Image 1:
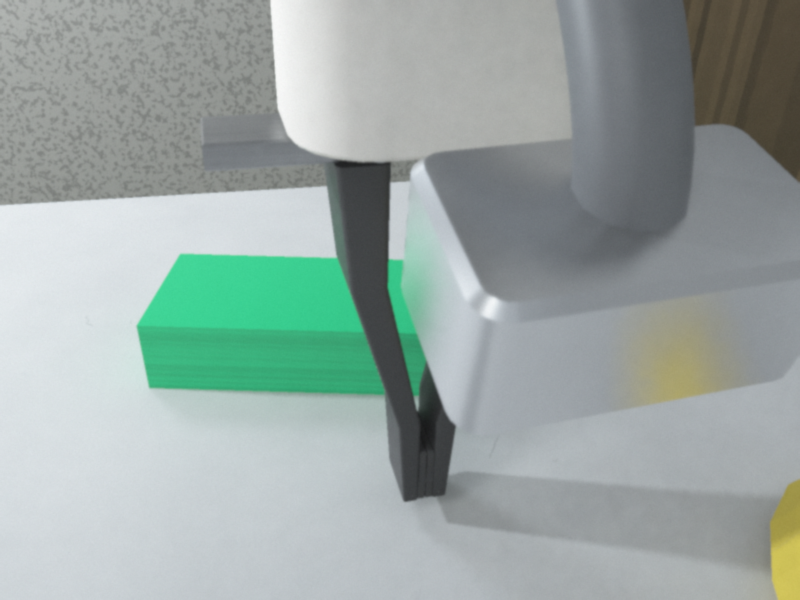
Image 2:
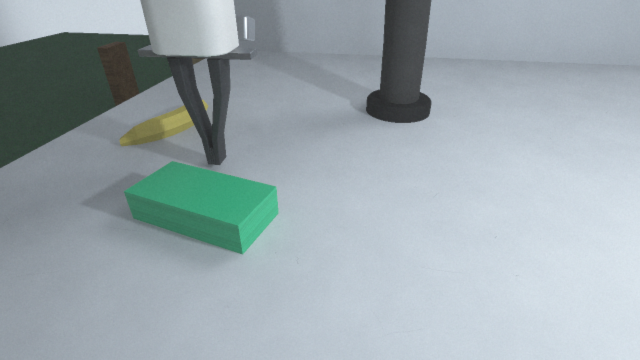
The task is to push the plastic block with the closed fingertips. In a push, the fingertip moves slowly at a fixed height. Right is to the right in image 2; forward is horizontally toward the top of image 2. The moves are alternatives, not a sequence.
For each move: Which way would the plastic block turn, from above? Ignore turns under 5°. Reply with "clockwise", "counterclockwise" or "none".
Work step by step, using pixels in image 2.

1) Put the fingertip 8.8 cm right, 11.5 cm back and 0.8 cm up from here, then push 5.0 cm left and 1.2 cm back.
Center of mass: (203, 202)
Path: (292, 223) to (224, 234)
Looking along the push, its line passes 4.6 cm left of the center of mass.
Pushing on the left turns it clockwise.
Answer: clockwise

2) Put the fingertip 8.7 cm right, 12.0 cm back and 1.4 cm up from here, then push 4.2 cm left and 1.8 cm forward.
Center of mass: (203, 202)
Path: (291, 221) to (239, 206)
The line of the push goes through the center of mass.
That leaves almost no lever to turn it.
Answer: none

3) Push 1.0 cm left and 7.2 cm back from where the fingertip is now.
Center of mass: (203, 202)
Path: (217, 160) to (186, 199)
Looking along the push, its line passes 2.3 cm right of the center of mass.
Pushing on the right turns it counterclockwise.
Answer: counterclockwise

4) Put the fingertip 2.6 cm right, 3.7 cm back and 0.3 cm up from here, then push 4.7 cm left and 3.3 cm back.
Center of mass: (203, 202)
Path: (234, 176) to (173, 196)
Looking along the push, its line passes 3.2 cm right of the center of mass.
Pushing on the right turns it counterclockwise.
Answer: counterclockwise

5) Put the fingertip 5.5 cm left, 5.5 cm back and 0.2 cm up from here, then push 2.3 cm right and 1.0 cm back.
Center of mass: (203, 202)
Path: (143, 187) to (164, 193)
Looking along the push, its line passes 0.3 cm left of the center of mass.
That leaves almost no lever to turn it.
Answer: none
